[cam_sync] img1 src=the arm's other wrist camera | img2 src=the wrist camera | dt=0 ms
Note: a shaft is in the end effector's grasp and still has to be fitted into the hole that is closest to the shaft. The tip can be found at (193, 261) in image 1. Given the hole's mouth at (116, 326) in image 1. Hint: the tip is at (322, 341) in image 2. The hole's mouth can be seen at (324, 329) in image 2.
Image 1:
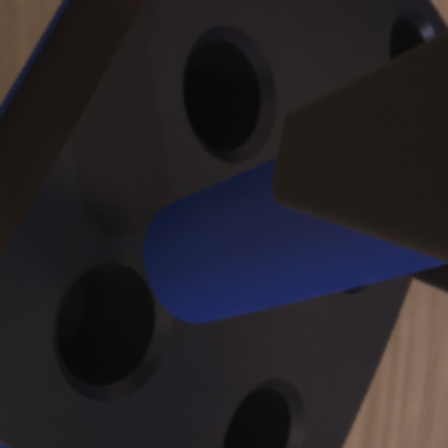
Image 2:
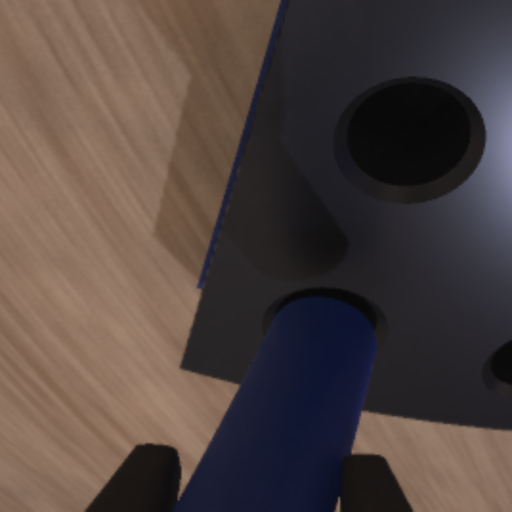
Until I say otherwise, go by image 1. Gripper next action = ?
Swing the shaft's rear end 15.0° toward the bottom of the picture and 6.6° further from the camera, pivoting on its tip. Move the shaft 1.06 cm toward the bottom of the picture and 0.14 cm nearer to the camera. Then slide it straight in.
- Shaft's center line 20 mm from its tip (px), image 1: (300, 226)
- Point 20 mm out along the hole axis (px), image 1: (214, 350)
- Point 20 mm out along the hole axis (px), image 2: (316, 422)
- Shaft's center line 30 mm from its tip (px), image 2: (271, 475)
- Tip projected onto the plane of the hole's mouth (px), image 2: (327, 287)
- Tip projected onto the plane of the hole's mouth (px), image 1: (137, 254)
